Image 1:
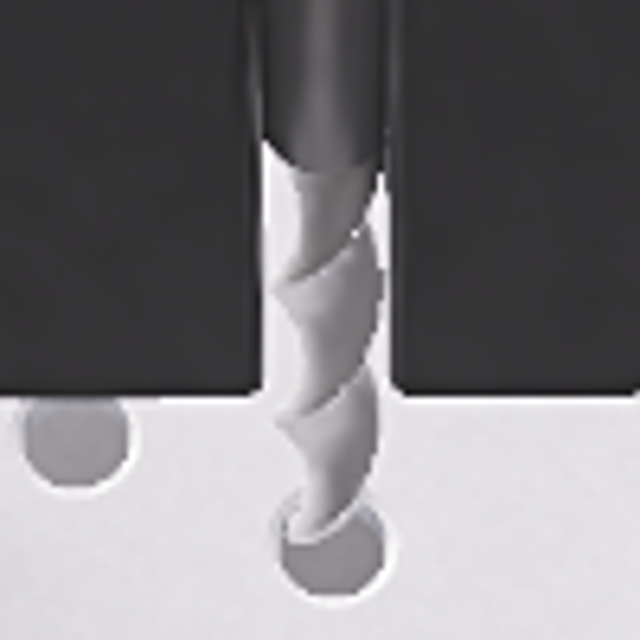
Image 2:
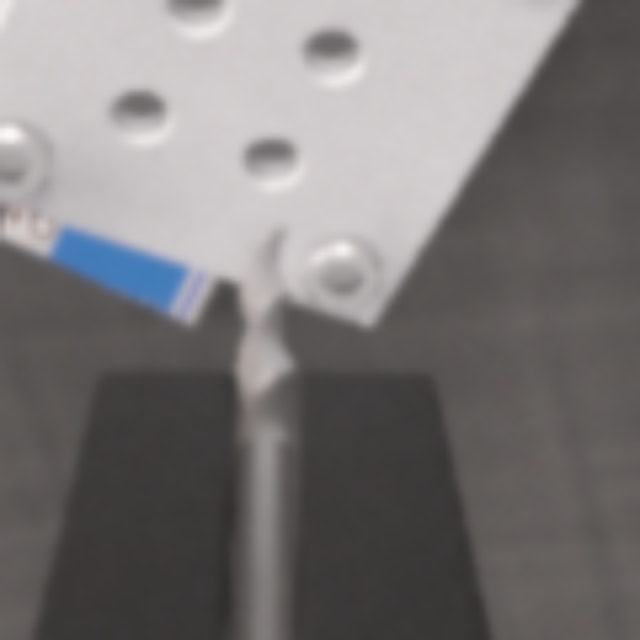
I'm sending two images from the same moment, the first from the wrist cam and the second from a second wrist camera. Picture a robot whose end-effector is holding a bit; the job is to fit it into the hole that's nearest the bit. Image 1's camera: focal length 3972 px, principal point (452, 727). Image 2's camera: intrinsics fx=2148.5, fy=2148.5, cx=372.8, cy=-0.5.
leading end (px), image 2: (268, 240)
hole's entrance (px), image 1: (332, 542)

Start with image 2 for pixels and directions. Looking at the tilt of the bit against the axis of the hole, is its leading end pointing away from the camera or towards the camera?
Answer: away

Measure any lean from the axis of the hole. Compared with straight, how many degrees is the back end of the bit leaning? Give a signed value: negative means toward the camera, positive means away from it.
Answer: -9°
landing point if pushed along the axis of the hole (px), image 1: (324, 567)
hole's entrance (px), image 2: (271, 163)

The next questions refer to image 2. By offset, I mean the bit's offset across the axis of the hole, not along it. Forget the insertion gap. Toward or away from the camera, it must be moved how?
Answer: Toward the camera

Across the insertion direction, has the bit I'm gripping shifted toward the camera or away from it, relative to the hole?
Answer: It has shifted away from the camera.
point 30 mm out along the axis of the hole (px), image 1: (347, 295)
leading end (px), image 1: (327, 509)
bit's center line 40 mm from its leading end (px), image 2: (264, 576)
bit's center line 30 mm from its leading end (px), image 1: (323, 94)
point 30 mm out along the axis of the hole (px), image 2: (276, 431)
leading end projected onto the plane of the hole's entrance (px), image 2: (267, 173)

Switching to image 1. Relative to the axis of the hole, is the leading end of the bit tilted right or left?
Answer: right

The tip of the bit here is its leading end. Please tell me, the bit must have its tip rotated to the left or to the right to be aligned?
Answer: To the left.
